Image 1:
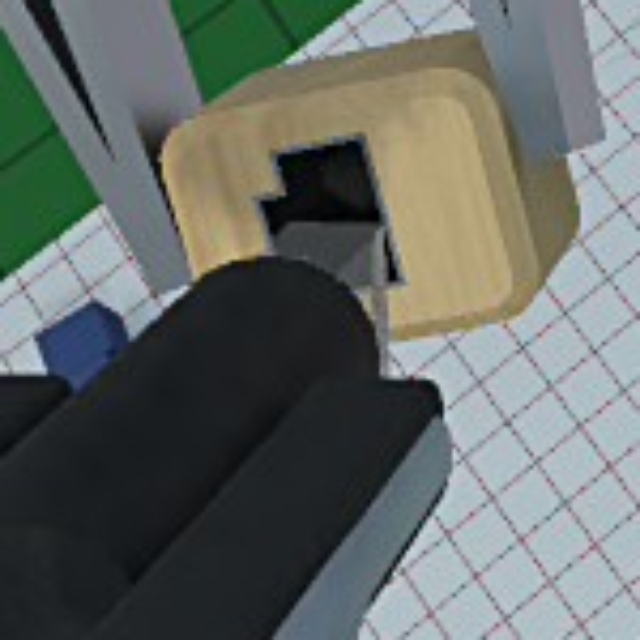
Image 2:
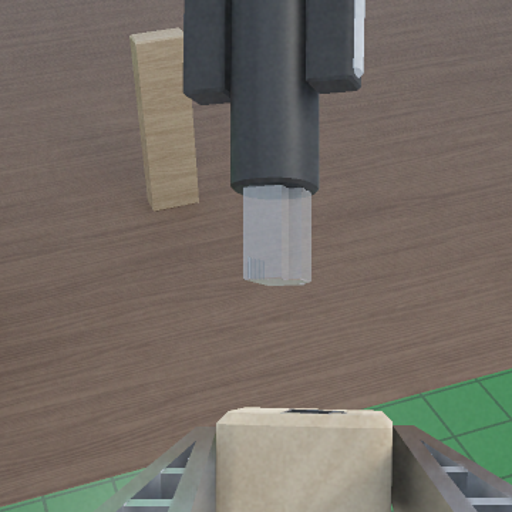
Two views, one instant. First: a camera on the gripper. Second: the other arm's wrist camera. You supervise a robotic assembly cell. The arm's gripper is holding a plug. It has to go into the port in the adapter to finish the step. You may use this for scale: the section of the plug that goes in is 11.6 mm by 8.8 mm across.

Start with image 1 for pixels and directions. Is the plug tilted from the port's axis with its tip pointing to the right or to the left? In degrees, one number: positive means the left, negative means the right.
1
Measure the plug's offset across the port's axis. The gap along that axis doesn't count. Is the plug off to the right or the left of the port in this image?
The right
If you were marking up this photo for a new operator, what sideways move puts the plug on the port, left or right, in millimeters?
Left, 6.3 mm
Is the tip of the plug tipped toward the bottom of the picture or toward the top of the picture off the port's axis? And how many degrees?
0°
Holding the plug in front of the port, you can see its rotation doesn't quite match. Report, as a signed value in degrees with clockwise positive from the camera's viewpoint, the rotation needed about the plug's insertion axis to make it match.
-13 degrees
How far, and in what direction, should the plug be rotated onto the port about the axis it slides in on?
13 degrees counterclockwise
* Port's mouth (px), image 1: (337, 218)
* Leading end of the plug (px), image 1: (341, 301)
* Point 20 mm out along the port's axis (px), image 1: (256, 297)
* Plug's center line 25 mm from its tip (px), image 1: (229, 429)
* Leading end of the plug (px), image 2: (274, 282)
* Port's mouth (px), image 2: (309, 411)
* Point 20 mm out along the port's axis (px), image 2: (311, 288)
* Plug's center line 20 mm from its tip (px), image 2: (275, 160)
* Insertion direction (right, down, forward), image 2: [-0.02, 1.00, 0.01]
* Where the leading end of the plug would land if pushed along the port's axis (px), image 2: (272, 410)
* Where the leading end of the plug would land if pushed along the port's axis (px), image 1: (417, 218)
